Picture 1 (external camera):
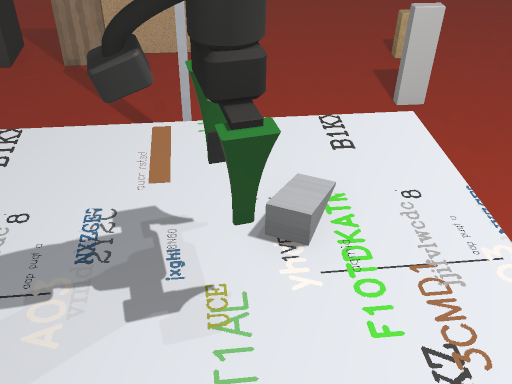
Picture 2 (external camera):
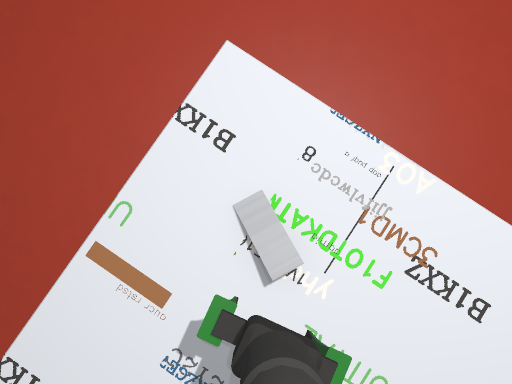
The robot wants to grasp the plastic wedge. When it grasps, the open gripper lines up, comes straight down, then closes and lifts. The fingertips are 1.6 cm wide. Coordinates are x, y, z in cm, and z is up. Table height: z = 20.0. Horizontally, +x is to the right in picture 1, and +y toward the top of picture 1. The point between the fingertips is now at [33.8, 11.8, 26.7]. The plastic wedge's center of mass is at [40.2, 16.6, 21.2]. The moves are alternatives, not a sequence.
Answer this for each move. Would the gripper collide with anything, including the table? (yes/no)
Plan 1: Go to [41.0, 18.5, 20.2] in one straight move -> yes
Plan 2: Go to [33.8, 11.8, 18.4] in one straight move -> yes
